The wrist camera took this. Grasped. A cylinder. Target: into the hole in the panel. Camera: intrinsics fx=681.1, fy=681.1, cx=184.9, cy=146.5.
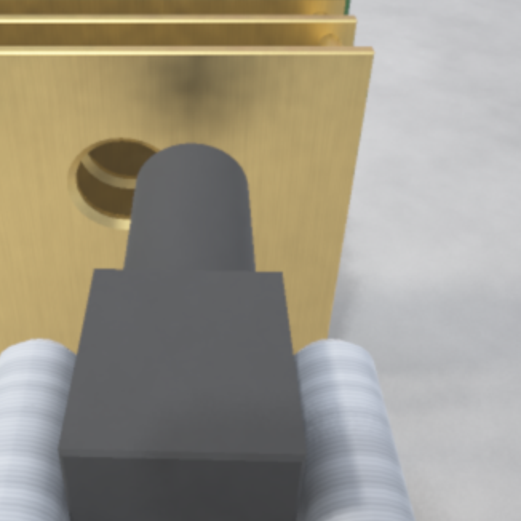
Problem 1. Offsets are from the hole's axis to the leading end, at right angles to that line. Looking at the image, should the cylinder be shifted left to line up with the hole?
Yes
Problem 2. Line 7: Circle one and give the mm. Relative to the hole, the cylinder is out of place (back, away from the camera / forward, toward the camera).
Forward, toward the camera, 14 mm
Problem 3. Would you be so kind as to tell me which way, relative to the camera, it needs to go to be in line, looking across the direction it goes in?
Away from the camera
